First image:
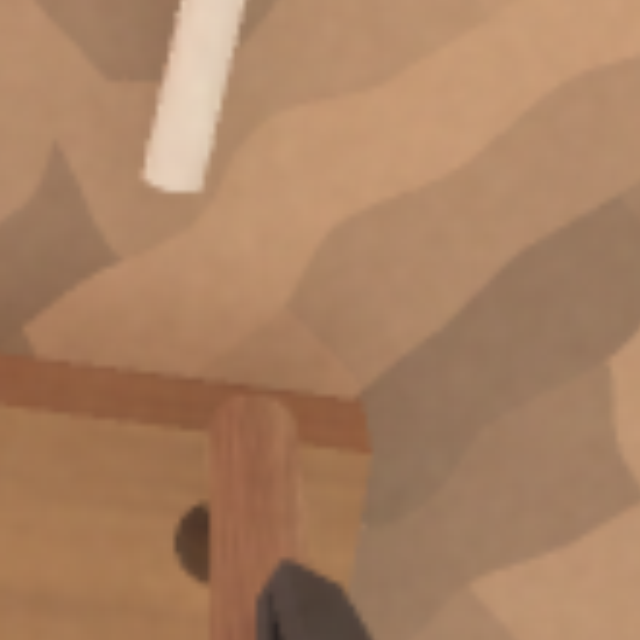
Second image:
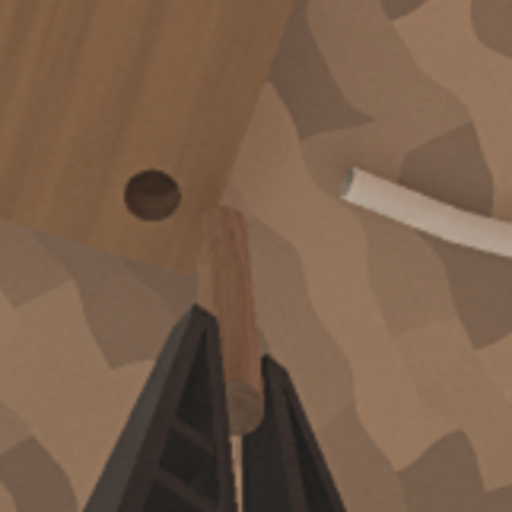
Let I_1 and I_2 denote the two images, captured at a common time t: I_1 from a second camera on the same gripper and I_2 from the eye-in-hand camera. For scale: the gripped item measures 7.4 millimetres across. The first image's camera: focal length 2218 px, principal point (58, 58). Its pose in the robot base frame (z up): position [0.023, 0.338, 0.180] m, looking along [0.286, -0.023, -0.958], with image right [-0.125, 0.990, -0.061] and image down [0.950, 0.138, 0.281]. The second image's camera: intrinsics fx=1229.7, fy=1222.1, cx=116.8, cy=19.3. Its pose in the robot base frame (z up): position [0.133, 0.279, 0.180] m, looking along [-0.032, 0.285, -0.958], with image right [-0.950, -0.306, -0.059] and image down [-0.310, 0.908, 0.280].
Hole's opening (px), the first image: (224, 543)
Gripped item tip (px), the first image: (252, 435)
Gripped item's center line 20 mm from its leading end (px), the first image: (258, 555)
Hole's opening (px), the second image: (152, 195)
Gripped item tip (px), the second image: (222, 228)
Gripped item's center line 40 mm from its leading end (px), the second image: (229, 378)
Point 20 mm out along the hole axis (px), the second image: (147, 257)
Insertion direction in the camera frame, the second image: [0.06, -0.28, 0.96]
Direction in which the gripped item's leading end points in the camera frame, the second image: [0.06, -0.28, 0.96]
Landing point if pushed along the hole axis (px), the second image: (221, 222)
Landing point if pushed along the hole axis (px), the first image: (251, 424)
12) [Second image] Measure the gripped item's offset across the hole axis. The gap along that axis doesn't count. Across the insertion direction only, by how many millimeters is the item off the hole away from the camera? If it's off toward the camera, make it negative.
+4.1 mm
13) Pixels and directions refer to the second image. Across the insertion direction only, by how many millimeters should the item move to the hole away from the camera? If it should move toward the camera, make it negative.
-4.1 mm
